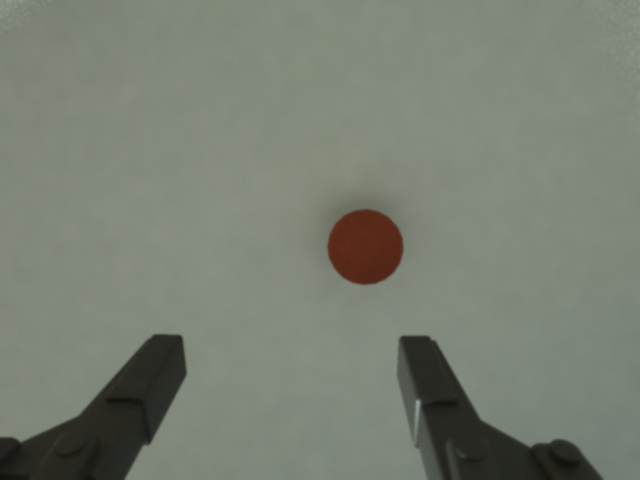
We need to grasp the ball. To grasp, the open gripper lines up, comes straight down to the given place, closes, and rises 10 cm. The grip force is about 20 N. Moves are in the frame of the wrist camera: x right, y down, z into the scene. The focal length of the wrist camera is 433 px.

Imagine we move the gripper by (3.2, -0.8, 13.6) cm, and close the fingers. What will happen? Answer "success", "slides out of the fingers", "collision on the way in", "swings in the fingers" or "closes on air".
slides out of the fingers
